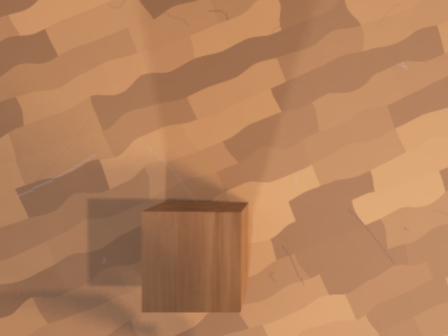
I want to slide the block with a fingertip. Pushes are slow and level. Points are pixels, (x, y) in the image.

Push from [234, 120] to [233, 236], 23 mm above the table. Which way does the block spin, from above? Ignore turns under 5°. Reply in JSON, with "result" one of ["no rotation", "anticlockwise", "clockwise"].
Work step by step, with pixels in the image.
In the image, it goes mostly down.
The center of mass is at [199, 252]. Projected to the push's height, it's at [194, 258].
The push's line passes right of the center of mass.
Pushing down, right of the center of mass, turns it clockwise.
Answer: {"result": "clockwise"}
